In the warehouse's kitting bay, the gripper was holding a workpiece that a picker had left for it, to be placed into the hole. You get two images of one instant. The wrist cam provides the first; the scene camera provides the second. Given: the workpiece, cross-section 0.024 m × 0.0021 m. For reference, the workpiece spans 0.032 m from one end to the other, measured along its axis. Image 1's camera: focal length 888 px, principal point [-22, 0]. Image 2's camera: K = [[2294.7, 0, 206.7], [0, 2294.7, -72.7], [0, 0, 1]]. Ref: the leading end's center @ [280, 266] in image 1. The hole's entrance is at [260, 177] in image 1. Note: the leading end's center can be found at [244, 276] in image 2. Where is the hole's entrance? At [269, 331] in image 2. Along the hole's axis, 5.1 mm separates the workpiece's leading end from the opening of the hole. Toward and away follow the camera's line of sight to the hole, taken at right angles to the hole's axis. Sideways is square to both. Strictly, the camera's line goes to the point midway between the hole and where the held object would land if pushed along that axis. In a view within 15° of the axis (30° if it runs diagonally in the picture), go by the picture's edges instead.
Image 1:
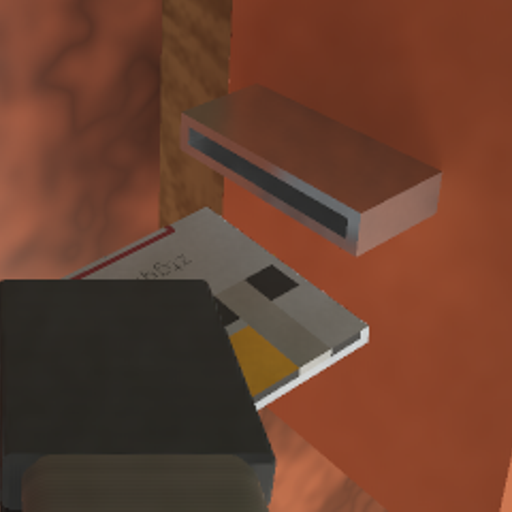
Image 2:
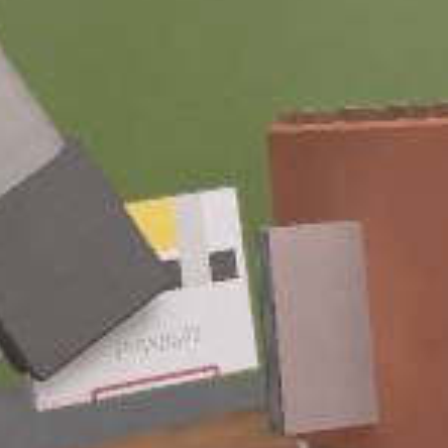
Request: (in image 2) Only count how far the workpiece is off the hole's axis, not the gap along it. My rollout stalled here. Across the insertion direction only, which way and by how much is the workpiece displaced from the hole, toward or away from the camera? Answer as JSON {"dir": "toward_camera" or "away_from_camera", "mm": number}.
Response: {"dir": "toward_camera", "mm": 6.1}
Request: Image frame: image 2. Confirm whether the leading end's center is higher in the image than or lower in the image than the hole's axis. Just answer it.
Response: Higher
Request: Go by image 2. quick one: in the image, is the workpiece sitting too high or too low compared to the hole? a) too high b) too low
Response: a
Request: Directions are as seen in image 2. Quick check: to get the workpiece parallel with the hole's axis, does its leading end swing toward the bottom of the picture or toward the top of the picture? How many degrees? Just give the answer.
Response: Down, 3°
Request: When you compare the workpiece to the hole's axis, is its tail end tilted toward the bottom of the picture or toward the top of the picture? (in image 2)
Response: Down
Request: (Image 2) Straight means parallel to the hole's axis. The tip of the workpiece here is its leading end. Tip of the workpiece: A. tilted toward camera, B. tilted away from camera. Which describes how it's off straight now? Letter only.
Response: B
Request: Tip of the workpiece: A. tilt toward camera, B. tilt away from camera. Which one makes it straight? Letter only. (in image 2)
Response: A
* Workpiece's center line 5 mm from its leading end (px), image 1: [246, 285]
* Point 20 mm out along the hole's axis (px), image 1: [128, 237]
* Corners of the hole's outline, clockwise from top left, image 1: [188, 126], [348, 218], [345, 239], [188, 144]
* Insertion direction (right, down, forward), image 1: [0.86, -0.23, 0.45]
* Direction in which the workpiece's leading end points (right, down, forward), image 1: [0.88, -0.30, 0.38]
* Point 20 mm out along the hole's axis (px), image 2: [131, 348]
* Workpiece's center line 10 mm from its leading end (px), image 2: [177, 288]
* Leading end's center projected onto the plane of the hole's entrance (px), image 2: [279, 272]
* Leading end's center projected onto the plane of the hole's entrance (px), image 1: [312, 250]
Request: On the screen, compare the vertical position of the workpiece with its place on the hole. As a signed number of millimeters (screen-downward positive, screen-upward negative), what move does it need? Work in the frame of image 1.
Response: -9.6 mm
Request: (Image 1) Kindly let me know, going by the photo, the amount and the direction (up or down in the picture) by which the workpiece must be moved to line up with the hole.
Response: Up, 9.6 mm
